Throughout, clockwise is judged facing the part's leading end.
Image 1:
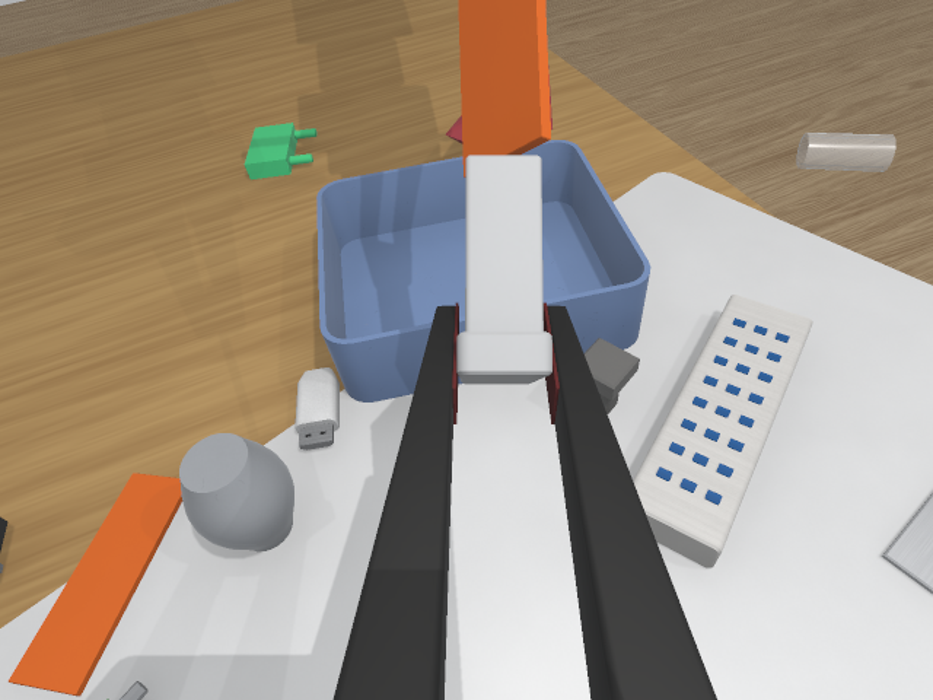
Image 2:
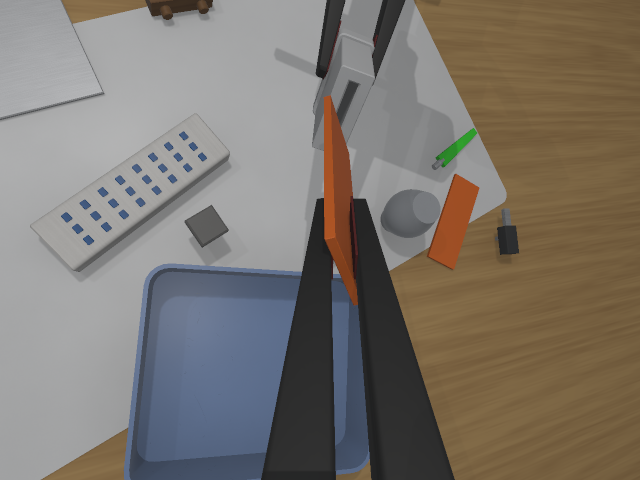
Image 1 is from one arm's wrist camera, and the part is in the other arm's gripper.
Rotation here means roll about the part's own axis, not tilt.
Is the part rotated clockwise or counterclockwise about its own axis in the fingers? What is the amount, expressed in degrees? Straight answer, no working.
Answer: Clockwise, 18 deg

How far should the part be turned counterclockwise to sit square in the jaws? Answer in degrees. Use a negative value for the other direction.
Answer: 18
